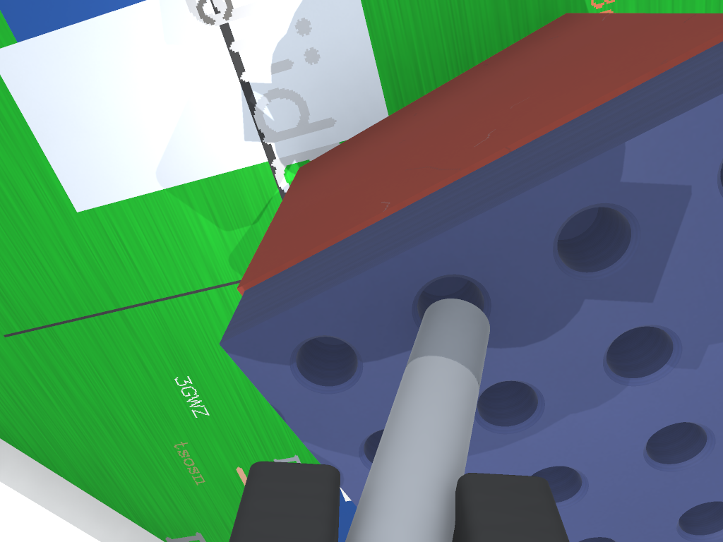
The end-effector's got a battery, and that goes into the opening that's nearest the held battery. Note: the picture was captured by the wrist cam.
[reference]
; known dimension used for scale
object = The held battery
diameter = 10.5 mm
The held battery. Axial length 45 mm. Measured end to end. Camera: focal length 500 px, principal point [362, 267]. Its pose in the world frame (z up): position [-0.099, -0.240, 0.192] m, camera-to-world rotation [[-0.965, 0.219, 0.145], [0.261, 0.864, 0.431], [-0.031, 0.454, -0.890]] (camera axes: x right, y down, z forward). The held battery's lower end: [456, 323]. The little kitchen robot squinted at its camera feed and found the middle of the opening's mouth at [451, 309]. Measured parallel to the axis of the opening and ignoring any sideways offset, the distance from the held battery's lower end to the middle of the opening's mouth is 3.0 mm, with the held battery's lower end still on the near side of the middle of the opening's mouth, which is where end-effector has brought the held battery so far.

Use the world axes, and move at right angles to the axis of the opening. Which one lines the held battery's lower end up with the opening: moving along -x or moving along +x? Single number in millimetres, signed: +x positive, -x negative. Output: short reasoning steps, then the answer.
Move right ≈ -0.2 mm, along [-1.00, -0.02, 0.00]
Move to the far side ≈ -0.9 mm, along [-0.02, 1.00, 0.00]
x: -0.2 × -1.0 + -0.9 × -0.02 = 0.2 mm
So: 0.2
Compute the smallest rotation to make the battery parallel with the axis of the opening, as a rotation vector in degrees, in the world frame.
[4, -18, 0]
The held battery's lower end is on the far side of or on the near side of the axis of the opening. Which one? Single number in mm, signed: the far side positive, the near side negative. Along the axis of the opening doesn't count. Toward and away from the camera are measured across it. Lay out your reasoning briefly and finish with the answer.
Tip at [456, 323], opening at [451, 309]
Gap along the axis ≈ 3.0 mm
Pushed straight in, it lands at [453, 313]
Its miss has a component of 4.6 px to the far side
Scale that way ≈ 5.16 px/mm
Offset = 4.6 / 5.16 = 0.9 mm
So: 0.9
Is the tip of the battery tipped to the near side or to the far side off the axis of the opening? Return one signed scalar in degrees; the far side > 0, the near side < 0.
-4
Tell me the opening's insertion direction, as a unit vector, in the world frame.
[0.00, 0.00, -1.00]
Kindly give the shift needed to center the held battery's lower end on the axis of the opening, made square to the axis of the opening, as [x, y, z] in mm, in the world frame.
[0.3, -0.9, 0.0]
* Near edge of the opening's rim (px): [444, 280]
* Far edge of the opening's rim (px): [457, 335]
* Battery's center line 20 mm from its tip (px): [430, 423]
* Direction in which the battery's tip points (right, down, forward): [0.31, -0.56, 0.77]
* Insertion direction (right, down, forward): [0.03, -0.45, 0.89]
